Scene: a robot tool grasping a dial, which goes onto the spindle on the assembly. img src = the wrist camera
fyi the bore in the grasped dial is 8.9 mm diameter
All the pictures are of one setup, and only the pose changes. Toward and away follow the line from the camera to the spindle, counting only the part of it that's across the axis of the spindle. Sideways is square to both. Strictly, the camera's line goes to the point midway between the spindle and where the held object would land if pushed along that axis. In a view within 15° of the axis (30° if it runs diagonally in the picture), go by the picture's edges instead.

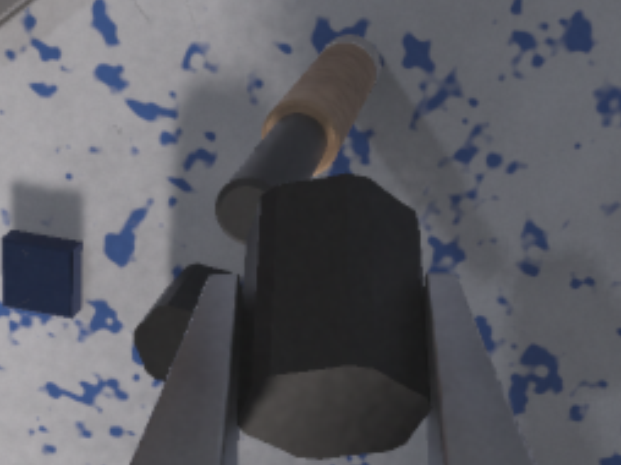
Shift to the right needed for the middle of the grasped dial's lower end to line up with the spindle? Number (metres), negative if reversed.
-0.0092

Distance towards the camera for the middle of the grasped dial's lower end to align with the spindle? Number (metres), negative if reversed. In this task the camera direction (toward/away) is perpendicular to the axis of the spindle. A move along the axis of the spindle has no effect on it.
-0.0060

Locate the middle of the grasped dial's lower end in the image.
[332, 229]

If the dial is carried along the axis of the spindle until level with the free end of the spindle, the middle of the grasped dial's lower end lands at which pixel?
[340, 211]

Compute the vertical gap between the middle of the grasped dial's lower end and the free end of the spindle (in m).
0.0062 m

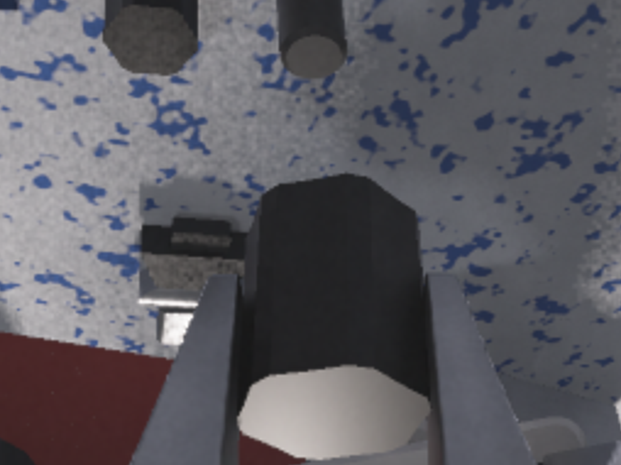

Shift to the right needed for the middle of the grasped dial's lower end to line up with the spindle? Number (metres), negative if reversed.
-0.0003

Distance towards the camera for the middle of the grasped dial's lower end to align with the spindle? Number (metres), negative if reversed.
+0.0013

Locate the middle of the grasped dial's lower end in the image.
[332, 229]

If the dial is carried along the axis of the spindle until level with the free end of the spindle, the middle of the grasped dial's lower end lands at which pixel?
[317, 65]

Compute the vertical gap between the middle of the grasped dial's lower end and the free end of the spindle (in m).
0.0266 m

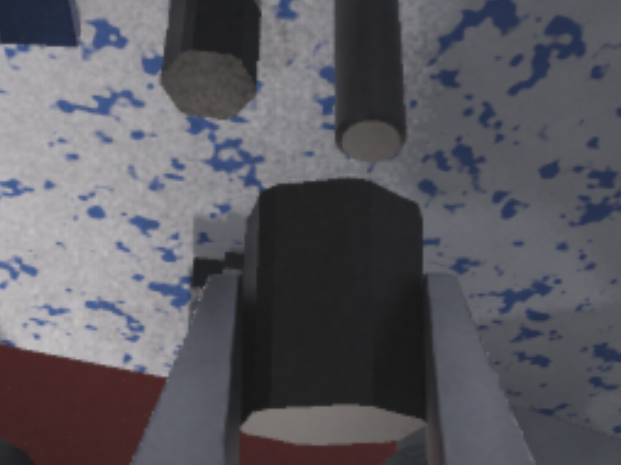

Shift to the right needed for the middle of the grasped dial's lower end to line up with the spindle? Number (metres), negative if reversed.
+0.0044

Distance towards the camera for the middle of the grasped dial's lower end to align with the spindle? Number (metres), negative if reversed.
-0.0018

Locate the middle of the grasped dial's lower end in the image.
[333, 214]

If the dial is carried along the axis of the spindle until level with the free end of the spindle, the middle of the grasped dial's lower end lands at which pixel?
[333, 131]

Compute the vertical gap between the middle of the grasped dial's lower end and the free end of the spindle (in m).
0.0126 m

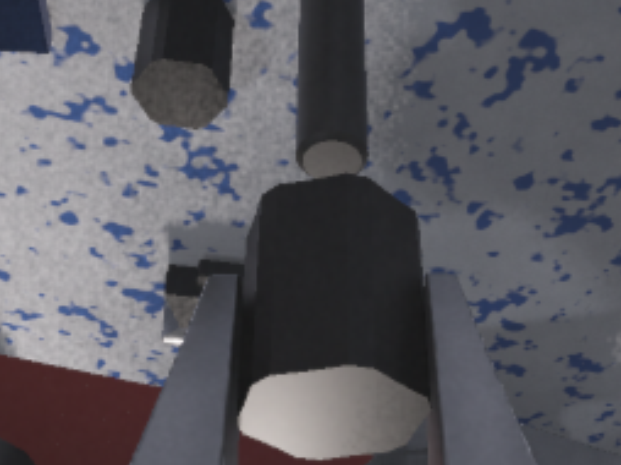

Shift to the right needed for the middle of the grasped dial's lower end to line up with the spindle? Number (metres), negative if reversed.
0.0000

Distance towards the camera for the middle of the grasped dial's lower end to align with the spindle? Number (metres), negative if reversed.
0.0000

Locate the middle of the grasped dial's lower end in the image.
[332, 229]

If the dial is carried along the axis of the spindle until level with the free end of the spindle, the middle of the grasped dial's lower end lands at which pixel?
[332, 161]

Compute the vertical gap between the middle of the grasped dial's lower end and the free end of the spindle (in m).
0.0102 m

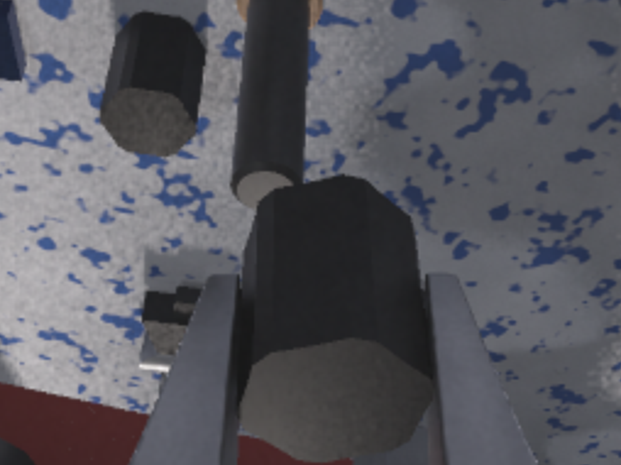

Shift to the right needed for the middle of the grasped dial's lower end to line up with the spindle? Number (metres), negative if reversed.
-0.0074

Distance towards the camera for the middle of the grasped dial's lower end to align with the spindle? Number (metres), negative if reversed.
-0.0010

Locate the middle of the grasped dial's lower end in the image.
[329, 240]

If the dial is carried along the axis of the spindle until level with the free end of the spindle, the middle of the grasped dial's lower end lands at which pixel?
[330, 189]

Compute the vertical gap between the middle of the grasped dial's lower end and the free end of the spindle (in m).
0.0077 m

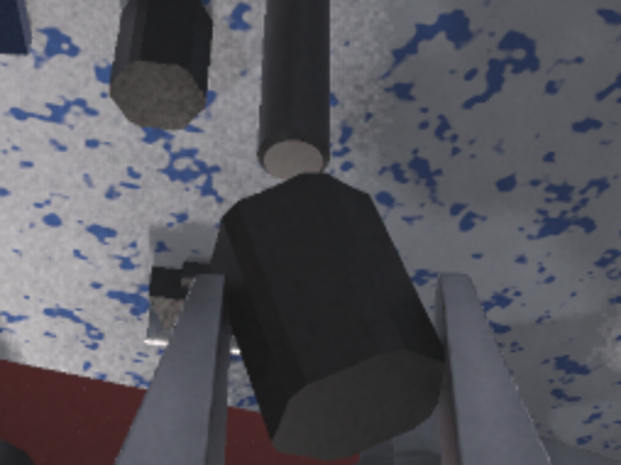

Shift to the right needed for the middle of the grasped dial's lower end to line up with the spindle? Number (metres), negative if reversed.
0.0000

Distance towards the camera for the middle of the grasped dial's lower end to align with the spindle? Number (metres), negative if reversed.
-0.0001

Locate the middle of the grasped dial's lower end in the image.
[291, 233]

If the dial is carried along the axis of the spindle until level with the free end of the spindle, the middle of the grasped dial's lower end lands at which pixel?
[293, 160]

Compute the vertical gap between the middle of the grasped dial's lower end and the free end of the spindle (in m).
0.0109 m

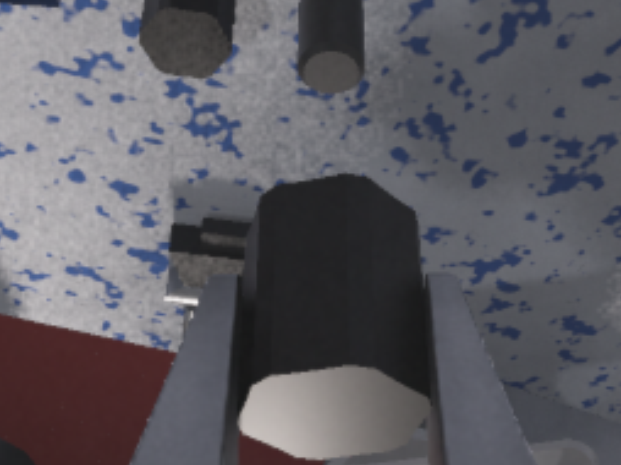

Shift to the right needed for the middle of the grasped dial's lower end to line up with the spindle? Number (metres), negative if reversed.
0.0000

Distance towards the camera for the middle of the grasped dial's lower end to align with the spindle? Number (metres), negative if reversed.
-0.0001

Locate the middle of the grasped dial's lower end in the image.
[331, 229]

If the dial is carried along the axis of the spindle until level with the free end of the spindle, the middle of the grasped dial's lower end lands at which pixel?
[331, 72]

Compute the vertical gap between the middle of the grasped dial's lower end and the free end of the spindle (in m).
0.0254 m

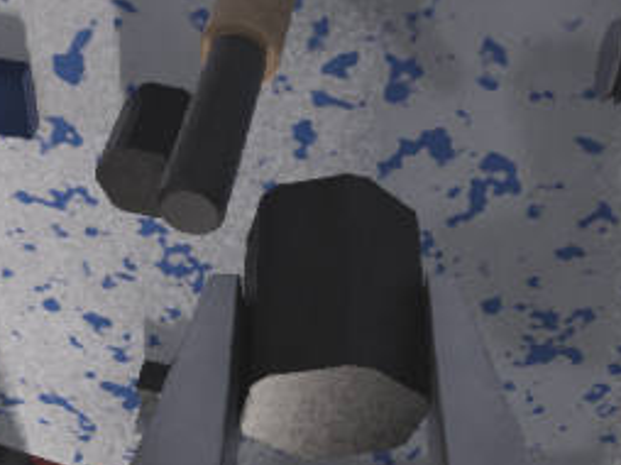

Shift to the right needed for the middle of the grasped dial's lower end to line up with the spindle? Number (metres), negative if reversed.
-0.0166

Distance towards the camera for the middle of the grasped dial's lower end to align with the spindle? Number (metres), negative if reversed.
-0.0101

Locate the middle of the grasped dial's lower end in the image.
[332, 229]

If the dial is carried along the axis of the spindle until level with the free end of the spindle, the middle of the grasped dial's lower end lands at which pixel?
[339, 186]

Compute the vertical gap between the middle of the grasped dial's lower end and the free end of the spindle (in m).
0.0075 m
